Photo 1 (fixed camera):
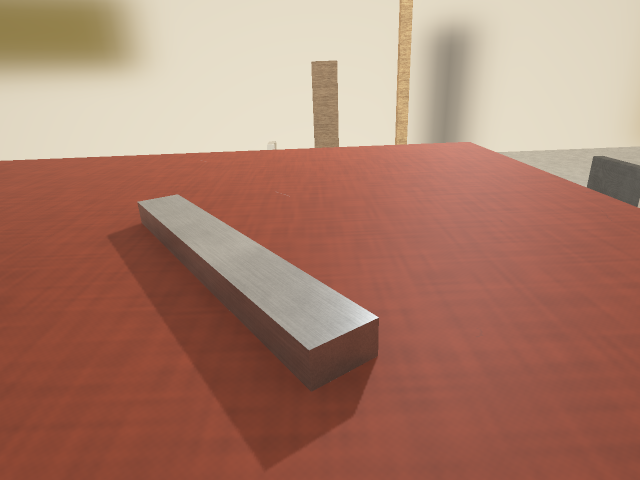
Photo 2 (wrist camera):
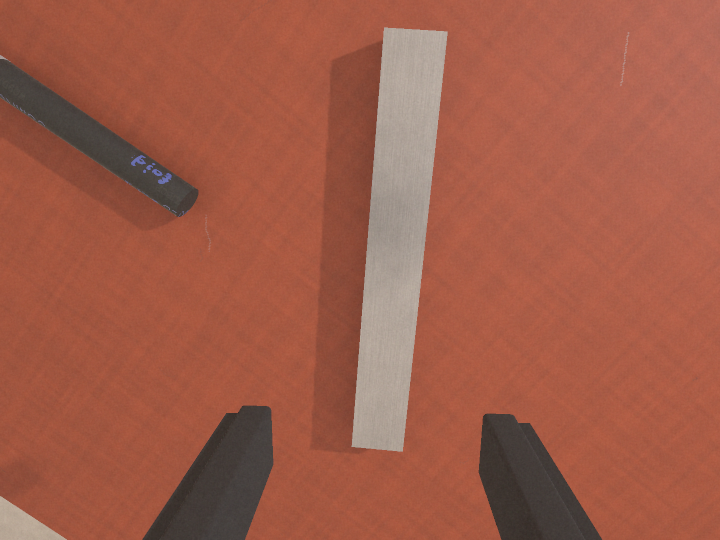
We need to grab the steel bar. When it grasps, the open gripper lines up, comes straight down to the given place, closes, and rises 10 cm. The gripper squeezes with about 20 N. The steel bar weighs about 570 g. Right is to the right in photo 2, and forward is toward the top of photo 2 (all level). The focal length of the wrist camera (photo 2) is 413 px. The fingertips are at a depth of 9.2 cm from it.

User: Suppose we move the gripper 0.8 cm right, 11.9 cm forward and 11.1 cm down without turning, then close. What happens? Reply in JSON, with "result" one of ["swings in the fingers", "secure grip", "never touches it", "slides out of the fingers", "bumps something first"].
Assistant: {"result": "swings in the fingers"}

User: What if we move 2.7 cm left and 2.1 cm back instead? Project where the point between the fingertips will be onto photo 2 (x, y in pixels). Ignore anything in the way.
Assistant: (259, 514)

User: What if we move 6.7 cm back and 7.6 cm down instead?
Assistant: (376, 469)

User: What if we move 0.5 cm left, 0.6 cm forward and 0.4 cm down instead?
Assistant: (355, 405)

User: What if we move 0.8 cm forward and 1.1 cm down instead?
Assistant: (376, 384)

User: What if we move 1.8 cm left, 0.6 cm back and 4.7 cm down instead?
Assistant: (323, 371)

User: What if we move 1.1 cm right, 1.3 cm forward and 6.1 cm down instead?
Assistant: (408, 303)
